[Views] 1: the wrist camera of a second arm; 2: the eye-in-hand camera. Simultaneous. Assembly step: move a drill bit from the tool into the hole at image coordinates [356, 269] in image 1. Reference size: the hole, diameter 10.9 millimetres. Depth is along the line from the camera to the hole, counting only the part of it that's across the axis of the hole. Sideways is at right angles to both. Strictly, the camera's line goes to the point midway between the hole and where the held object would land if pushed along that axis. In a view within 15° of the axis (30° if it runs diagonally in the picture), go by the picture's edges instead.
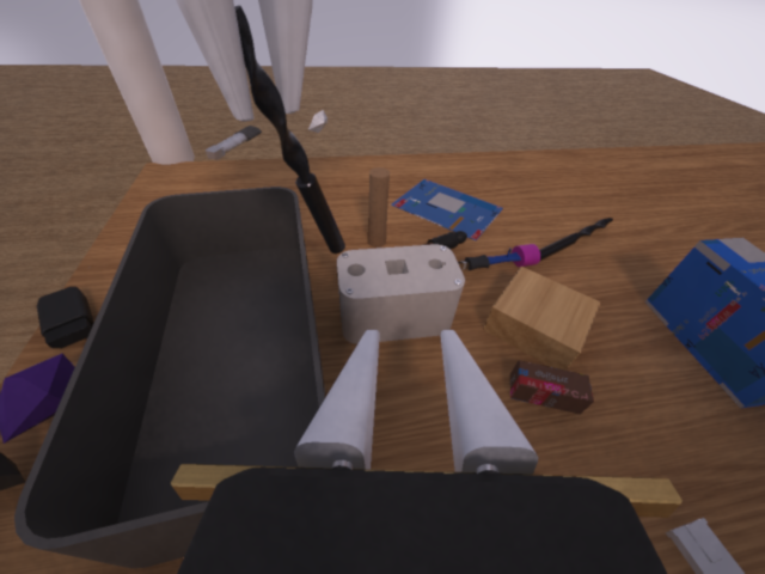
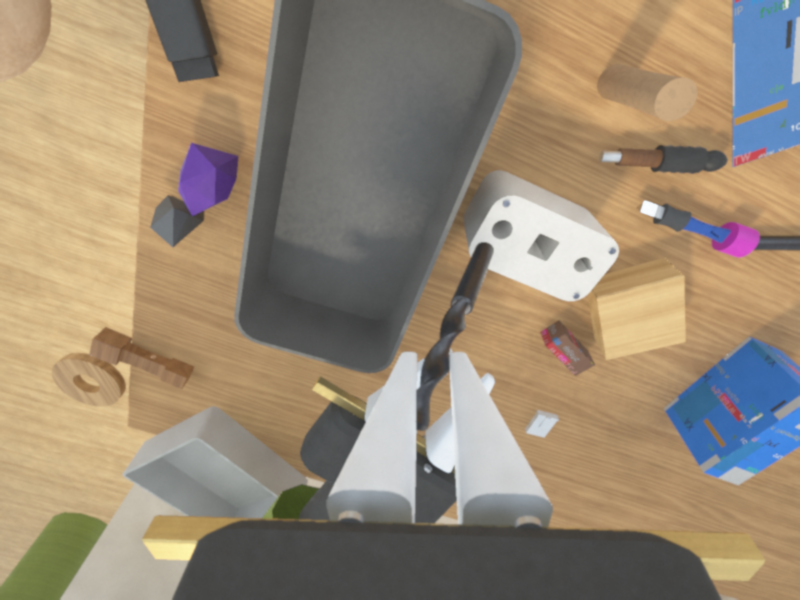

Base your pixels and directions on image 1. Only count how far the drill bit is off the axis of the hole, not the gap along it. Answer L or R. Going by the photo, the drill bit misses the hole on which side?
L

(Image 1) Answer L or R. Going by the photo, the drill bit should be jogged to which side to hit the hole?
R

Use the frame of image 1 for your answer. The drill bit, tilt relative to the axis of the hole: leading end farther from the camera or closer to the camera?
farther

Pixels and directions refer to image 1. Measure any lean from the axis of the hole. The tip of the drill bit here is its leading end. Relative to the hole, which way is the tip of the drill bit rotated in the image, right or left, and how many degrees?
Right, 14 degrees

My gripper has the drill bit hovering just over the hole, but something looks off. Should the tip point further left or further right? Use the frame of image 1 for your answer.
Further left.

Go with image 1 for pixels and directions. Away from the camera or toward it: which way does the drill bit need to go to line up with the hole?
away

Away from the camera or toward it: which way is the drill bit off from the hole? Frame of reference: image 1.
toward
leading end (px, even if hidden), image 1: [337, 248]
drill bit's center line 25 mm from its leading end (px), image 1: [322, 215]
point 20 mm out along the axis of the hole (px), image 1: [355, 243]
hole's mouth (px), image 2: [502, 229]
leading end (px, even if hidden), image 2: [484, 249]
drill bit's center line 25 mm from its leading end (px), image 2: [473, 276]
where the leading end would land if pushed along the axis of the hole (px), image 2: [479, 230]
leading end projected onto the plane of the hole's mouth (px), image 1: [339, 277]
